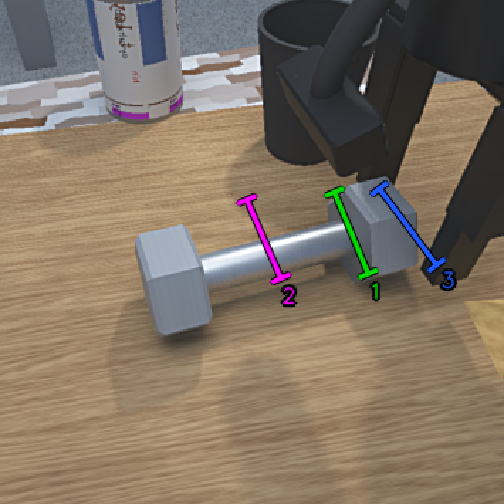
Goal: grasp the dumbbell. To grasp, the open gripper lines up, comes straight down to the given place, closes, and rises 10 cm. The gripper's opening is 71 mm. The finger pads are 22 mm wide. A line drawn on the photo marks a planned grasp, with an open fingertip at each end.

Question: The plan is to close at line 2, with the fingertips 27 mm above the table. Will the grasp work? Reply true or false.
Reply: true
